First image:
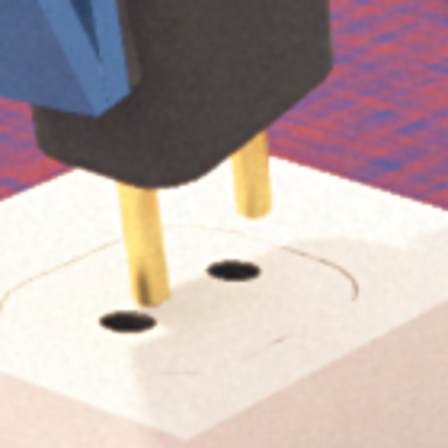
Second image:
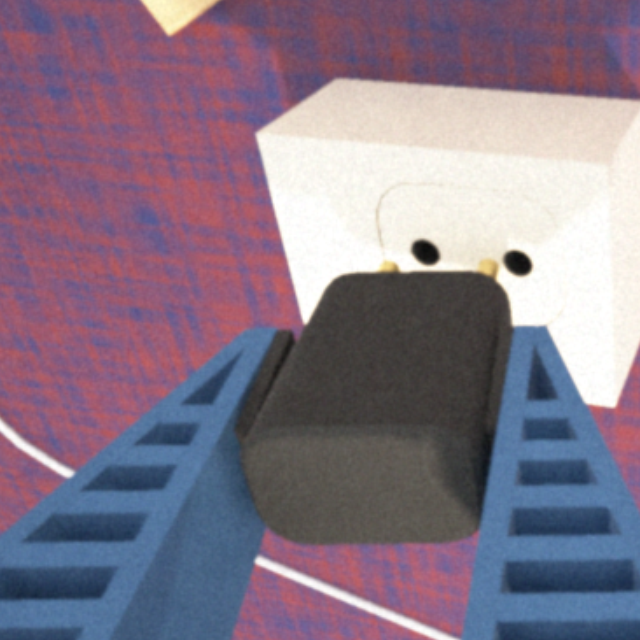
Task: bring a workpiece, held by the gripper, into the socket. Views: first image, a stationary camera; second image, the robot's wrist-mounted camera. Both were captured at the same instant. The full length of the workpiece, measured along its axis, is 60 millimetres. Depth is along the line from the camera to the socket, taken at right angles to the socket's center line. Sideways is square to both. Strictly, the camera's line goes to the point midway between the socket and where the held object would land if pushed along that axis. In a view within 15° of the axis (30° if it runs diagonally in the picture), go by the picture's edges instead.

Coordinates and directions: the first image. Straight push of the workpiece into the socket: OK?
No. Tilt the workpiece's rear end 7.9 degrees right and 11.2 degrees away from the camera, pivoting on its tip. Shift the workpiece 2 mm left and 5 mm toward the camera. Then push it straight in.
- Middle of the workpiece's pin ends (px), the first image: [204, 254]
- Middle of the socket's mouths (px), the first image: [181, 295]
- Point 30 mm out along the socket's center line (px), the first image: [192, 27]
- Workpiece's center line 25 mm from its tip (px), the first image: [180, 53]
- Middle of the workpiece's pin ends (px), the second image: [439, 267]
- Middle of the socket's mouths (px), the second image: [471, 258]
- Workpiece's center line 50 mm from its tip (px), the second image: [380, 443]
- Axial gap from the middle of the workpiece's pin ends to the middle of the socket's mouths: 3 mm
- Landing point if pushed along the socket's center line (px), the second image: [445, 260]
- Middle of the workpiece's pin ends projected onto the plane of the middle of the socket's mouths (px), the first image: [203, 278]
